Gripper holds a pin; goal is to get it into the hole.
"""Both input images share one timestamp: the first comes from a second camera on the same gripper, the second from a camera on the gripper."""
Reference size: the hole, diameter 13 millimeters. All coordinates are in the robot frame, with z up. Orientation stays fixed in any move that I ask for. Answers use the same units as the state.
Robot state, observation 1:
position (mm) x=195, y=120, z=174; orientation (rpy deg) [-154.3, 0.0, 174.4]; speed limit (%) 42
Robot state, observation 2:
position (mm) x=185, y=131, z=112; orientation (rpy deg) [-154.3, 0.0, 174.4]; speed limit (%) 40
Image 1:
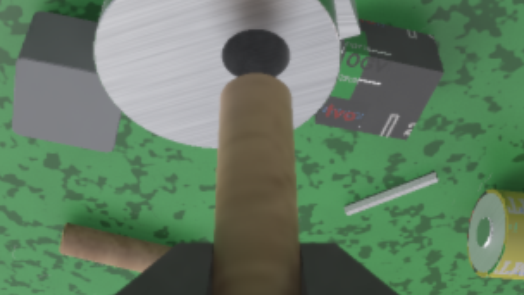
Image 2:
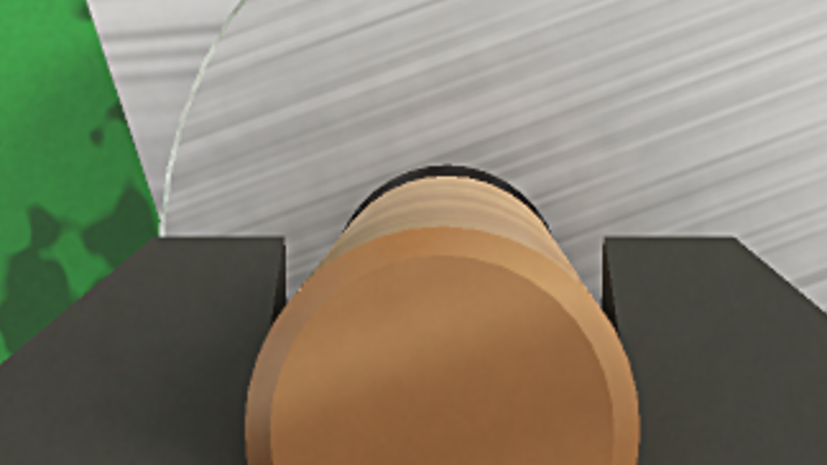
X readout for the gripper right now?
185
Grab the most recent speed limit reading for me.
40%
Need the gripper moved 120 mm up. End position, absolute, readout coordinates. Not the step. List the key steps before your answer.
Now at x=185, y=131, z=112
Move by x=0, y=0, z=120
x: 185 + 0 = 185
y: 131 + 0 = 131
z: 112 + 120 = 232
=> x=185, y=131, z=232
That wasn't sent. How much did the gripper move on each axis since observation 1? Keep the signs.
x=-10, y=11, z=-62
